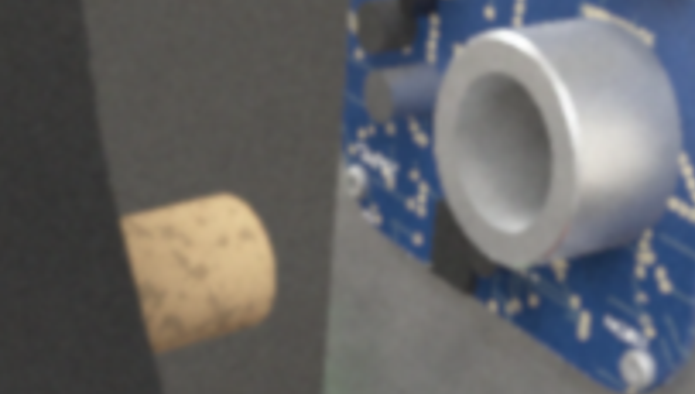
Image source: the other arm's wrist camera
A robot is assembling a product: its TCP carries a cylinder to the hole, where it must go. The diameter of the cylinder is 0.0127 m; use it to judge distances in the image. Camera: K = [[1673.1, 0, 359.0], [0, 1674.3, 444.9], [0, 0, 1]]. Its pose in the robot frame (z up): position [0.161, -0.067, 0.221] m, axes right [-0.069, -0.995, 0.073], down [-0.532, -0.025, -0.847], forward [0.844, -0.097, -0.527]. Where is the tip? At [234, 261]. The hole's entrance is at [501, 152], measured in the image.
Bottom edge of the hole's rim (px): [516, 230]

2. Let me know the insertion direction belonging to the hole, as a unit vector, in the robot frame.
[0.50, -0.87, 0.00]

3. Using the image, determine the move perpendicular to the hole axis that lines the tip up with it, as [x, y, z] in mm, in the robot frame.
[0.1, 0.0, 5.9]
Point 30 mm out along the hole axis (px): [253, 201]

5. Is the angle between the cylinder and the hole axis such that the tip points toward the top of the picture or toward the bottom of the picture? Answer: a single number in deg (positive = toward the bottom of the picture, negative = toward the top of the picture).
-2

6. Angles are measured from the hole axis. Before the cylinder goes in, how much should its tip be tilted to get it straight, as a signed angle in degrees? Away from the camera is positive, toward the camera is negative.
-5°

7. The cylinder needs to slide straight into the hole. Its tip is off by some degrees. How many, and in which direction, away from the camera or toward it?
5 degrees, away from the camera.
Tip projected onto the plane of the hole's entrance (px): [495, 205]
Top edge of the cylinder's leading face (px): [218, 196]
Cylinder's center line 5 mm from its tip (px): [191, 272]
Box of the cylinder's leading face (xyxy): [197, 195, 274, 325]

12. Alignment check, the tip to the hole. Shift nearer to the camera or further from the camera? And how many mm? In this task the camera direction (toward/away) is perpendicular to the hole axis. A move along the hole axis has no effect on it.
2.7 mm nearer
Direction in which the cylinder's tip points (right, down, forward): [0.77, -0.28, 0.58]
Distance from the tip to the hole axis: 5.9 mm
